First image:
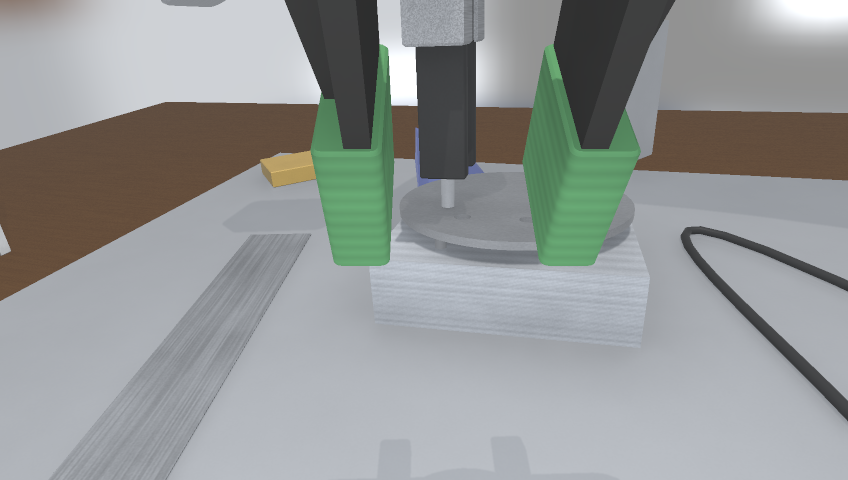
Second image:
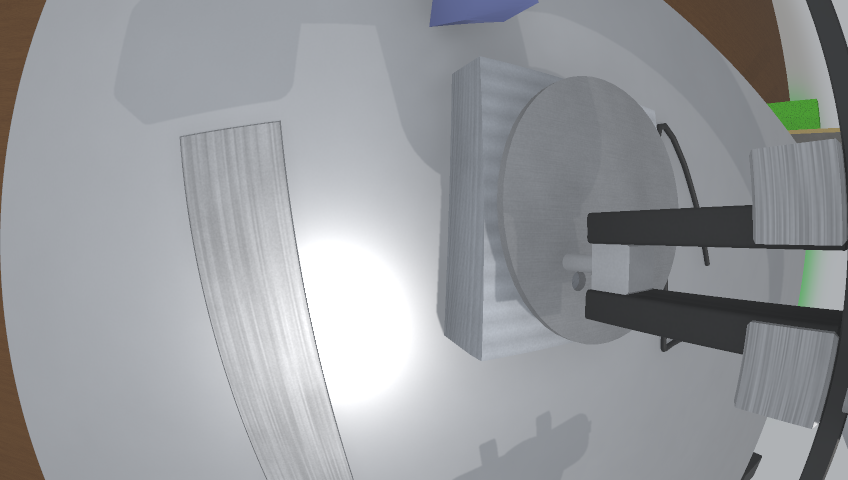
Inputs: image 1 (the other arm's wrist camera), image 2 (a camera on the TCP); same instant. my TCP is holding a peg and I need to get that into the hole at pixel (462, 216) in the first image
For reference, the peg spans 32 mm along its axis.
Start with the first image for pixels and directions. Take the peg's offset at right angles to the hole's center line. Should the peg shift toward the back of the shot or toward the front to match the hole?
Toward the front

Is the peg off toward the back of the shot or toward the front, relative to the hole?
Toward the back

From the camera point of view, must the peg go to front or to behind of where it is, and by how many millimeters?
To front, 9 mm

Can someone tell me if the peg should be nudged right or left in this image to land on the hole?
It should be nudged right.

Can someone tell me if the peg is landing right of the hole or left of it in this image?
It's landing left of it.

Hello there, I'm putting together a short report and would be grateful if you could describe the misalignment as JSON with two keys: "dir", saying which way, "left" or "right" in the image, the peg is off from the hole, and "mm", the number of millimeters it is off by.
{"dir": "left", "mm": 6}
